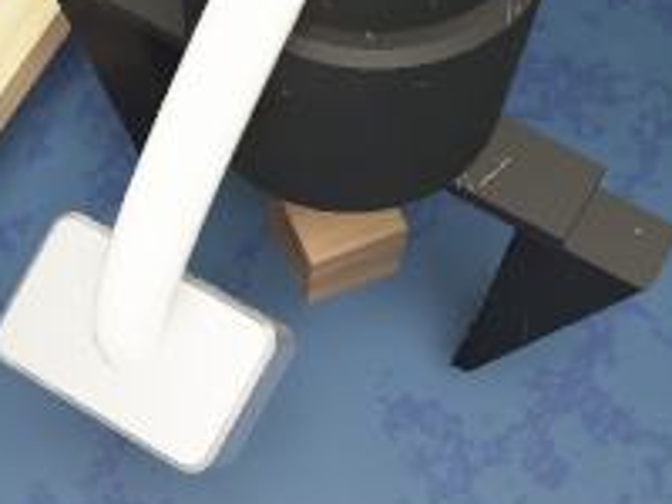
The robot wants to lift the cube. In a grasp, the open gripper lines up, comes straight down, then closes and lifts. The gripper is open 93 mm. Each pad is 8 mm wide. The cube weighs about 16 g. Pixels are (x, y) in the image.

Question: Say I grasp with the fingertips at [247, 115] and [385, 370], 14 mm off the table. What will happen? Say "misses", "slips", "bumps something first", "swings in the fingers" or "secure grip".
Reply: secure grip
